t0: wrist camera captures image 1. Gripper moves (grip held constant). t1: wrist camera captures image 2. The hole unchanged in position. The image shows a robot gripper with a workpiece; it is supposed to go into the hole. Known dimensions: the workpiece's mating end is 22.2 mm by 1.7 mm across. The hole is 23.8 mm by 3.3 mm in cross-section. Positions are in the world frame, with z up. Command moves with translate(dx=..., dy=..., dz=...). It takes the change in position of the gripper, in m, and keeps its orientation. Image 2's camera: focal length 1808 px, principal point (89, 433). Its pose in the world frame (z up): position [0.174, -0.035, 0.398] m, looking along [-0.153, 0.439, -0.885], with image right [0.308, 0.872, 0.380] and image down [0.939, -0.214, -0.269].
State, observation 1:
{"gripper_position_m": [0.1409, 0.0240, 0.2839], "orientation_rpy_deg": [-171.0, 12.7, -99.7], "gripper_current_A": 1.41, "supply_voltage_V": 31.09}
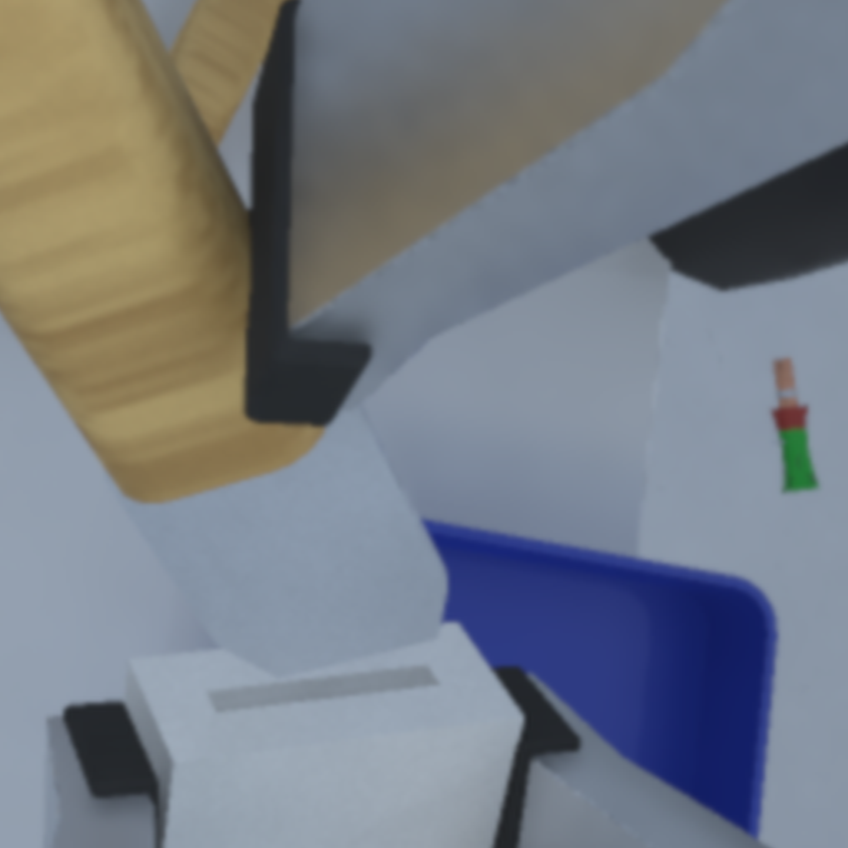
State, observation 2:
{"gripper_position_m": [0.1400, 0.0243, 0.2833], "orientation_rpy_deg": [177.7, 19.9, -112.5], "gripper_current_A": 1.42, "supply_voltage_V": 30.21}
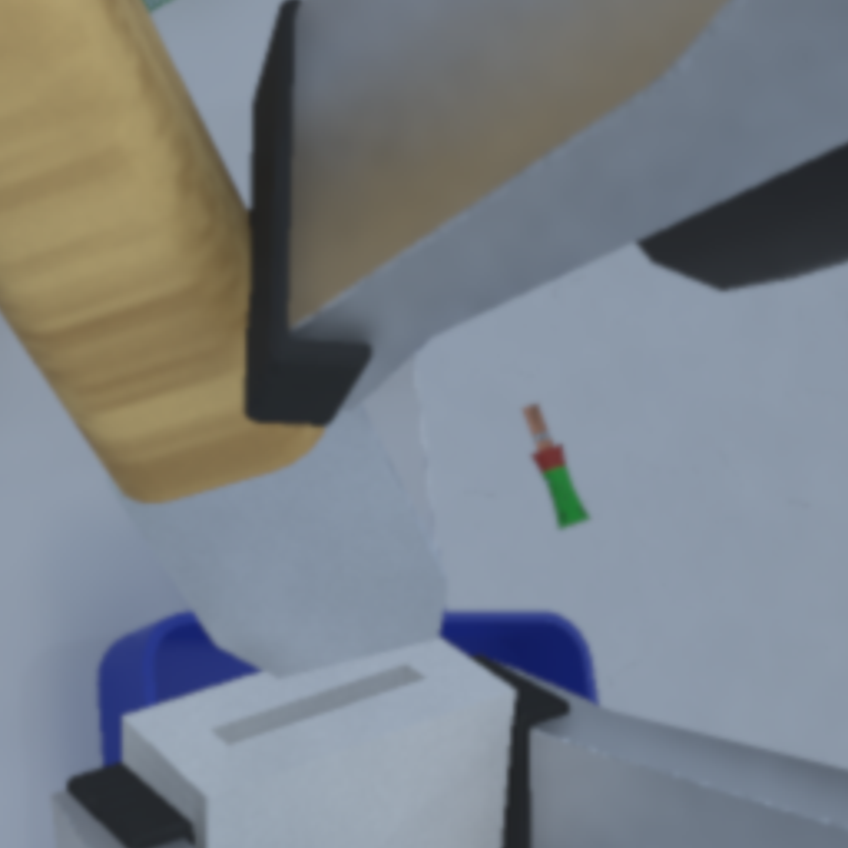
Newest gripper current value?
1.42 A
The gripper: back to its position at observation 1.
translate(dx=0.0009, dy=-0.0003, dz=0.0006)
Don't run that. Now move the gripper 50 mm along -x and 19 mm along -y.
translate(dx=-0.0500, dy=-0.0190, dz=0.0000)
